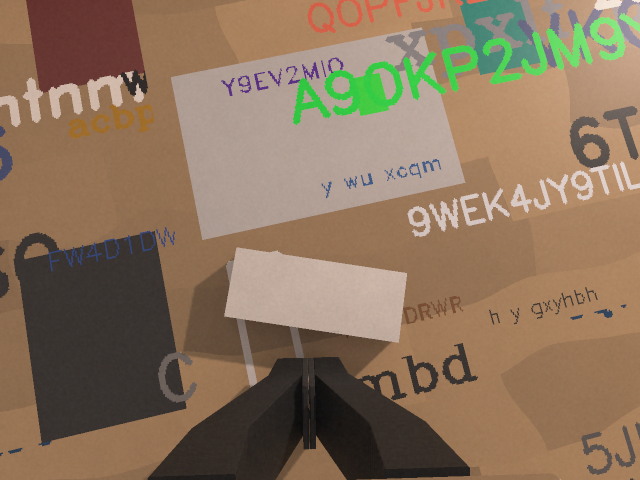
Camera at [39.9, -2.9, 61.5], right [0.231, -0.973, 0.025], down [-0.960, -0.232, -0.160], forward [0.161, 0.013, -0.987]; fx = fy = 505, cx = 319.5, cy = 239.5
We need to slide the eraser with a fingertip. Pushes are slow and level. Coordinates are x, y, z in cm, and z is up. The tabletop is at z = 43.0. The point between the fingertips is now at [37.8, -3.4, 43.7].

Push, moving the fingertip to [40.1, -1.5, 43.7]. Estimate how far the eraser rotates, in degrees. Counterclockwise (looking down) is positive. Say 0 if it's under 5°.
-15

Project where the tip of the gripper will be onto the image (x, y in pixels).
[271, 306]

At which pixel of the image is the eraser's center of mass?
[316, 295]

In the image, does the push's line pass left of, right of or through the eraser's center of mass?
Left of it
